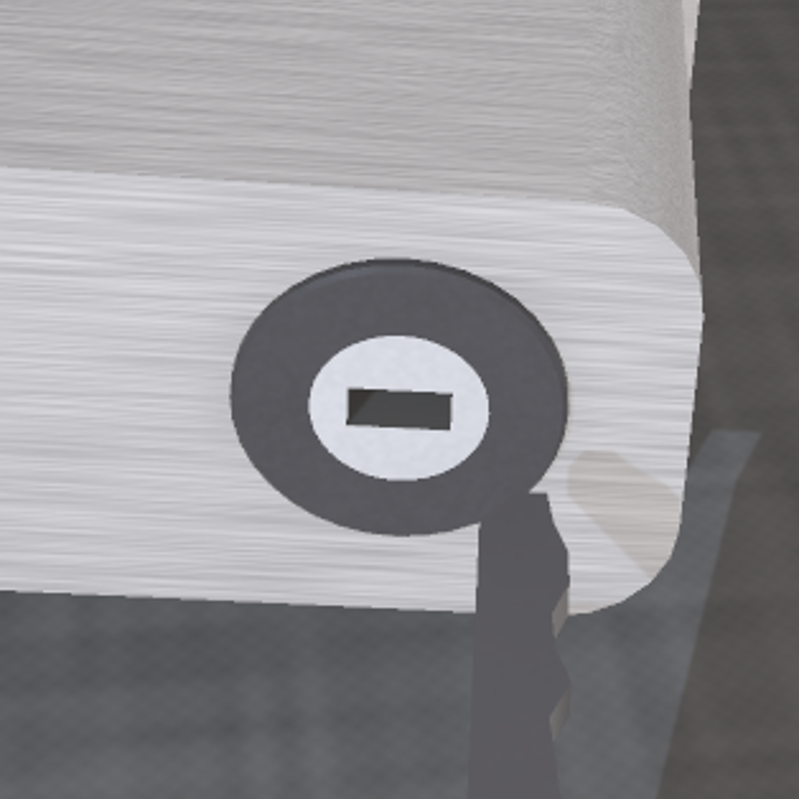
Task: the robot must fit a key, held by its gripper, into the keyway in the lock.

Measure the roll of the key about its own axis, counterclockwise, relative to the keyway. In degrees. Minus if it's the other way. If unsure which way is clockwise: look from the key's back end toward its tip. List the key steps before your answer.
Across its tip, its midline runs from (515, 508) to (546, 508)
Matched to the keyway, that would run from (515, 507) to (546, 508)
So it's rolled about 2° counterclockwise
=> 2

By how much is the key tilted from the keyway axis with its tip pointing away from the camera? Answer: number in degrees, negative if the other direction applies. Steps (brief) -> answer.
If it were straight, the key would be seen about 40° from end-on
It's seen about 40° from end-on
Its back end leans 40 - 40 = 0°
=> 0

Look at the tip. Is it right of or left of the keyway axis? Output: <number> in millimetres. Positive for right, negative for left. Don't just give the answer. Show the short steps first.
Tip at (531, 508), keyway at (399, 409)
Gap along the axis ≈ 10.9 mm
Pushed straight in, it lands at (535, 409)
Its miss has a component of 135.4 px right
Scale that way ≈ 13.96 px/mm
Offset = 135.4 / 13.96 = 9.7 mm
=> 9.7

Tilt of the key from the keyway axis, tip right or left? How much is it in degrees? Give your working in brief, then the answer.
Tip at (531, 508)
20 mm back along its center line: (528, 722)
If it were straight, that would be at (522, 723)
The difference has a component of 5.5 px right
At about 16.58 px/mm, that's 5.5 / 16.58 = 0.3 mm
Its back end leans asin(0.3 / 20) = 1° that way, so its tip points left
=> Left, 1°

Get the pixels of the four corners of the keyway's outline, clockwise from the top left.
(347, 387), (452, 392), (450, 430), (346, 425)

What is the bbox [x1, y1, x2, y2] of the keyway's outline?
[346, 387, 452, 430]

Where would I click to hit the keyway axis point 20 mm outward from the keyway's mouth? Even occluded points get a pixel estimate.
(375, 599)
